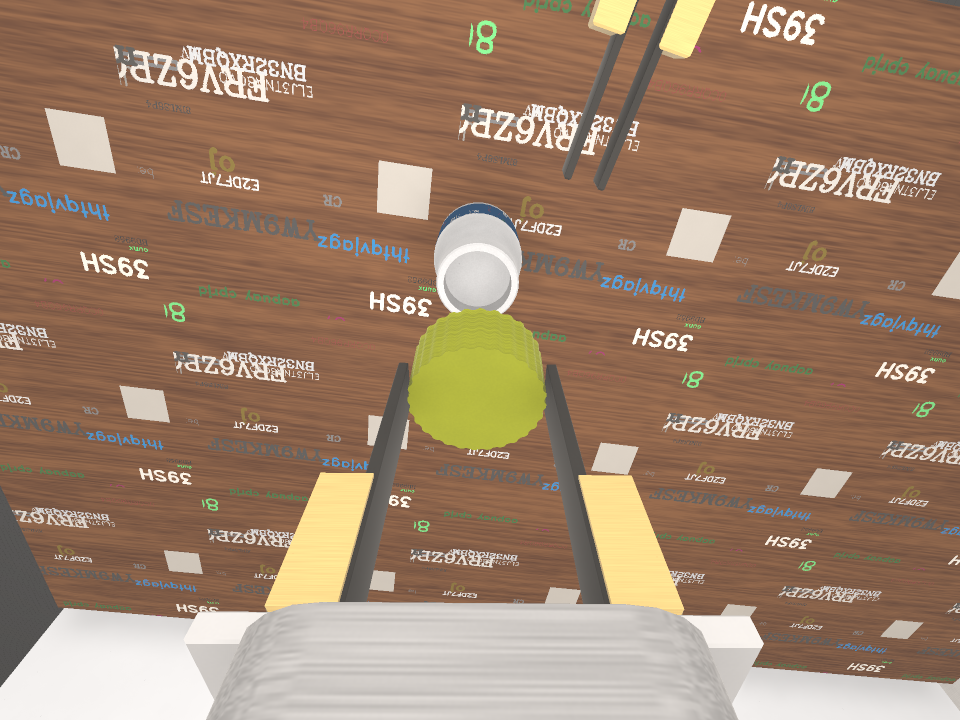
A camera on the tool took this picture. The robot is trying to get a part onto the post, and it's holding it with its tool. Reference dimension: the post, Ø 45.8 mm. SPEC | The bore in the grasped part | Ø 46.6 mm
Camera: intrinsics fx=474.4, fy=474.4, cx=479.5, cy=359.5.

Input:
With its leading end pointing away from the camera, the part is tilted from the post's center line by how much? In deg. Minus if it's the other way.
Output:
-8
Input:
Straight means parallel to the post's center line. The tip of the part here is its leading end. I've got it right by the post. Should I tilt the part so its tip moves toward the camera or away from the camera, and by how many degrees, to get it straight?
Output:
Tip away from the camera, 8°
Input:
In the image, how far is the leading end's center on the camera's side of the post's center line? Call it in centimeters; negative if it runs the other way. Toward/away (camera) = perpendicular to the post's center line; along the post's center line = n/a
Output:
-0.22
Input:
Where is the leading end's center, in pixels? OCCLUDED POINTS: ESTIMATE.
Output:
x=478, y=361
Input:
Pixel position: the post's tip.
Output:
x=477, y=284
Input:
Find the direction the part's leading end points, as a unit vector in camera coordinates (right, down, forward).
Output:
[0.02, -0.61, 0.79]
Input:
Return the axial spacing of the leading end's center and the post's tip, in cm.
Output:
8.23
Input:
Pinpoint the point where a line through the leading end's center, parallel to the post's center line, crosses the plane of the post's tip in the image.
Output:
x=478, y=288
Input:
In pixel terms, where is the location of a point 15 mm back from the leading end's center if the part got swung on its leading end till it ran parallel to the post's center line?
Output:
x=477, y=381
